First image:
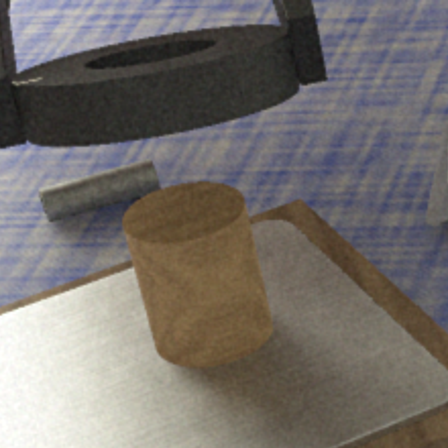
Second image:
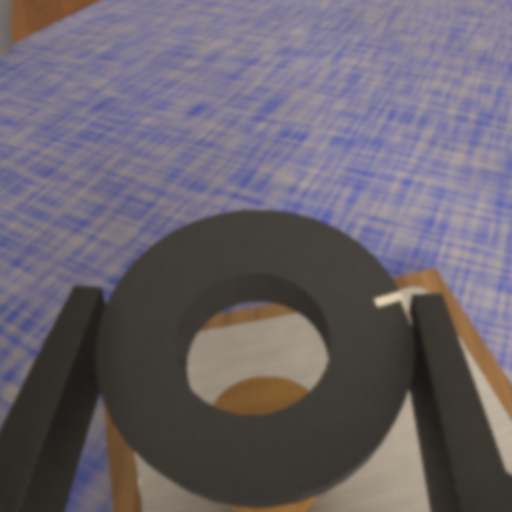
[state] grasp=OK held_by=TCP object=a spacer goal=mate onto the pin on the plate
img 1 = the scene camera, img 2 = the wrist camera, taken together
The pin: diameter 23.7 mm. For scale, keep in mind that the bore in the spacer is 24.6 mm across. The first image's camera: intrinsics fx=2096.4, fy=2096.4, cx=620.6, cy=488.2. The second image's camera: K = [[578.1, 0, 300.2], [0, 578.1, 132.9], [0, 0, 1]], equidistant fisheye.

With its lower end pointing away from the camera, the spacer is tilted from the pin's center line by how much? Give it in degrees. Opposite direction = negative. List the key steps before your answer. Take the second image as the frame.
Lower end at (257, 364)
10 mm back along its center line: (252, 343)
If it were straight, that would be at (254, 328)
The difference has a component of 13.1 px towards the camera
At about 4.78 px/mm, that's 13.1 / 4.78 = 2.7 mm
Its rear end leans asin(2.7 / 10) = 16° that way, so its lower end points away from the camera
So: 16
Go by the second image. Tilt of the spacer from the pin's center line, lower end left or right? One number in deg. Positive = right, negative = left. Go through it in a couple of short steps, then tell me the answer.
Lower end at (257, 364)
10 mm back along its center line: (252, 343)
If it were straight, that would be at (254, 328)
The difference has a component of 2.8 px left
At about 6.26 px/mm, that's 2.8 / 6.26 = 0.4 mm
Its rear end leans asin(0.4 / 10) = 2° that way, so its lower end points right
So: 2
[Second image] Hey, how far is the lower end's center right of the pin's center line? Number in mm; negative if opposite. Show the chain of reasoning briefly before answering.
Lower end at (257, 364), pin at (266, 422)
Gap along the axis ≈ 20.7 mm
Pushed straight on, it lands at (261, 422)
Its miss has a component of 4.4 px left
Scale that way ≈ 5.01 px/mm
Offset = 4.4 / 5.01 = 0.9 mm
So: -0.9
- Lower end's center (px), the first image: (164, 113)
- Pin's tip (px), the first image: (183, 211)
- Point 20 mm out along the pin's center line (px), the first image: (160, 117)
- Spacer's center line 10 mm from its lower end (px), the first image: (152, 59)
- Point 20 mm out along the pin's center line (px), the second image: (262, 366)
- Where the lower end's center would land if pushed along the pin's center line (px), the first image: (188, 210)
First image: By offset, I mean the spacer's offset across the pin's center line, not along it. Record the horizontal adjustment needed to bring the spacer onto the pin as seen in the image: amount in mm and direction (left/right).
0.9 mm left
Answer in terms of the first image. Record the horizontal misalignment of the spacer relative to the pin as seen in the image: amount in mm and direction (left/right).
0.9 mm right
